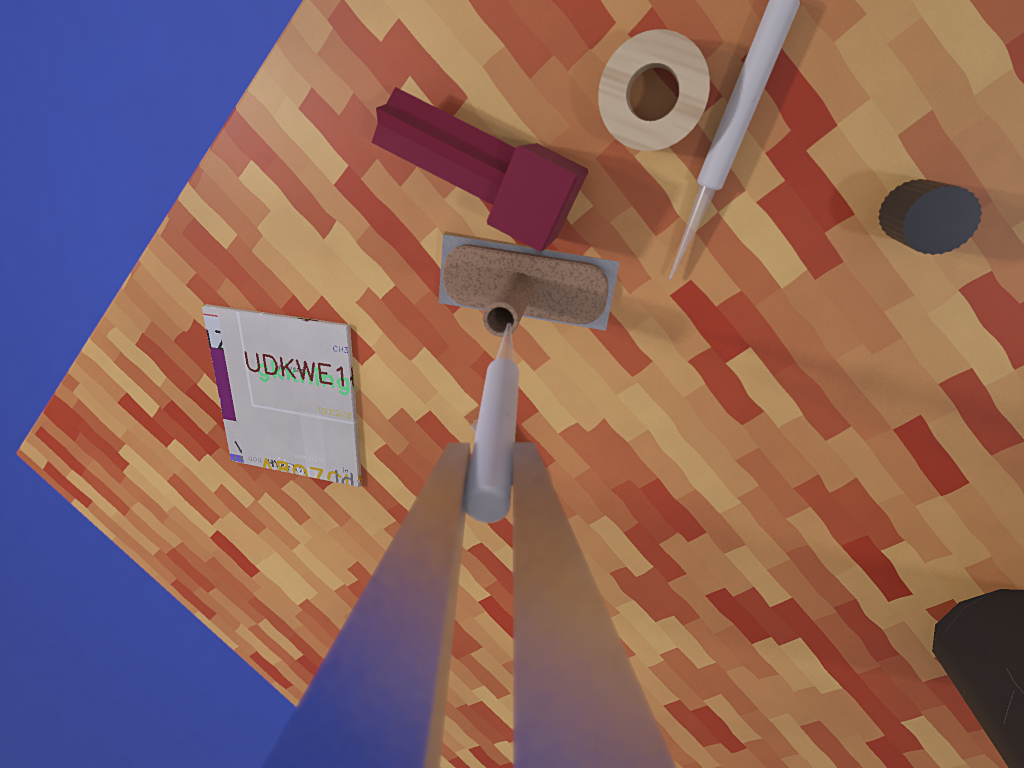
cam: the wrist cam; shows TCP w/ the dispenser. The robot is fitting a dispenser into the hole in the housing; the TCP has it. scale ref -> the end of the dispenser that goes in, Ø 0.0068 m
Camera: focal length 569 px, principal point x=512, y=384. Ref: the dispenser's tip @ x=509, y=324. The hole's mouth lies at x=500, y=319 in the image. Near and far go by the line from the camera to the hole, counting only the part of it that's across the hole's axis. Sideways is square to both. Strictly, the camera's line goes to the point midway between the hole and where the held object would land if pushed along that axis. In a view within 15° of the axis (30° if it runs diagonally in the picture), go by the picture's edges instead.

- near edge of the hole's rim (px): x=506, y=308
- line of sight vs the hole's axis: 21°
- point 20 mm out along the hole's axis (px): x=490, y=338
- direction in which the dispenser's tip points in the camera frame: [0.04, -0.47, 0.88]
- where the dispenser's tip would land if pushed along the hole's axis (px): x=511, y=320

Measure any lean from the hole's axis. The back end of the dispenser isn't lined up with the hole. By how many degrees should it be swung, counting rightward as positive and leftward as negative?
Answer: -7°

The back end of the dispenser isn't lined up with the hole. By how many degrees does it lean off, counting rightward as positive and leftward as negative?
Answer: +7°
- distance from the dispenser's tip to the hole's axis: 4 mm
